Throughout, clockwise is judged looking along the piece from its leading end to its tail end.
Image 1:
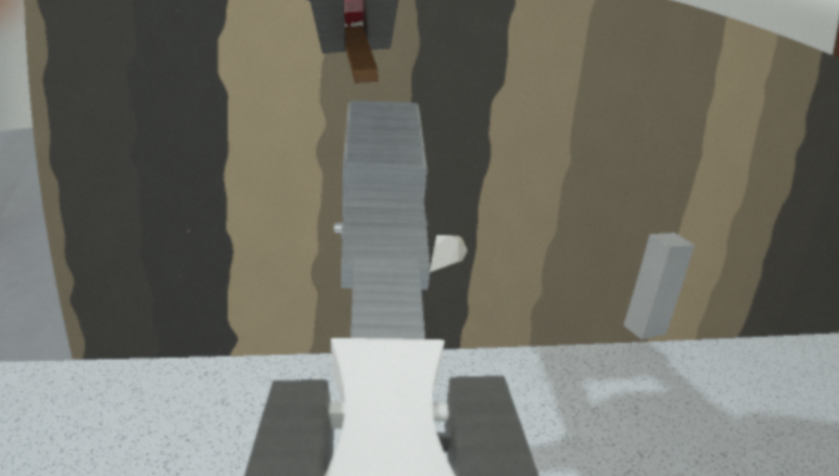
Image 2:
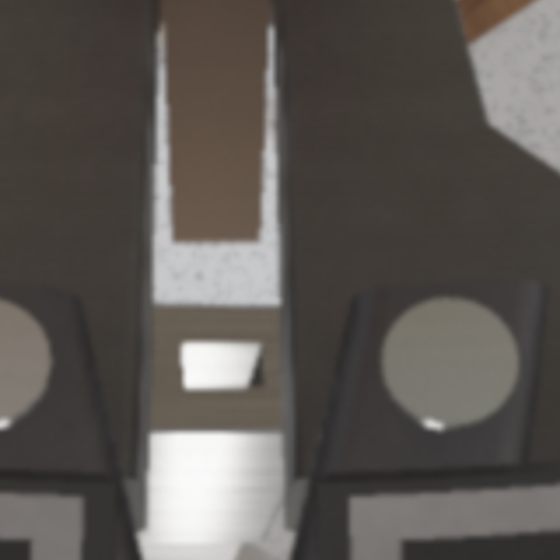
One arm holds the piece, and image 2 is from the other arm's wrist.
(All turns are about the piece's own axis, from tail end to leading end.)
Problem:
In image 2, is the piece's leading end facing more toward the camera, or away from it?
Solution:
toward
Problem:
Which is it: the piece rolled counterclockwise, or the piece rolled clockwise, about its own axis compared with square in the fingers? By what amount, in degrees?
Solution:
counterclockwise, 3°
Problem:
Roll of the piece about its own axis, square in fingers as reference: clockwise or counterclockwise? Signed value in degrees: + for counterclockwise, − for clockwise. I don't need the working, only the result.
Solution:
3
